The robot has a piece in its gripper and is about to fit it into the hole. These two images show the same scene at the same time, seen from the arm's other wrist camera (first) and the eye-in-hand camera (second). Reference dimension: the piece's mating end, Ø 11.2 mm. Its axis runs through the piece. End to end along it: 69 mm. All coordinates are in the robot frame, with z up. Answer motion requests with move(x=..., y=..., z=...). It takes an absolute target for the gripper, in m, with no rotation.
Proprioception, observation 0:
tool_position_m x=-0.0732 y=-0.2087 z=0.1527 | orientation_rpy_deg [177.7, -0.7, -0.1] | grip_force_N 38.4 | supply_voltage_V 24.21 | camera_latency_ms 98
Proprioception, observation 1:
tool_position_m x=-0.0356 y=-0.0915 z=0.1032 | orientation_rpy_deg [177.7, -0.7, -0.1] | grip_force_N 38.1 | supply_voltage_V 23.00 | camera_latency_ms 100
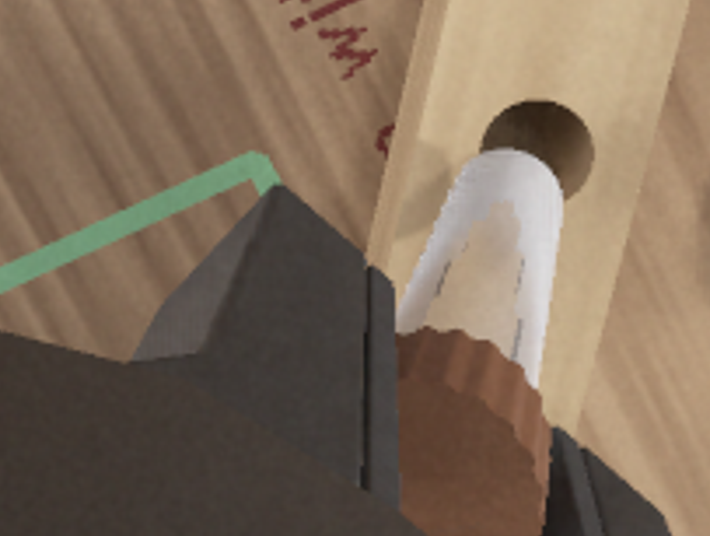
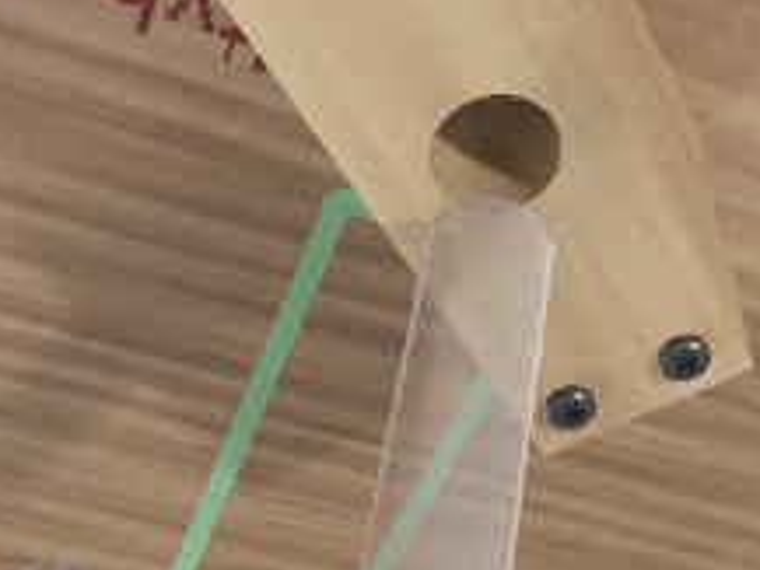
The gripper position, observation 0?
x=-0.0732 y=-0.2087 z=0.1527

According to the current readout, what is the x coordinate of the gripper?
-0.0356 m

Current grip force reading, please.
38.1 N
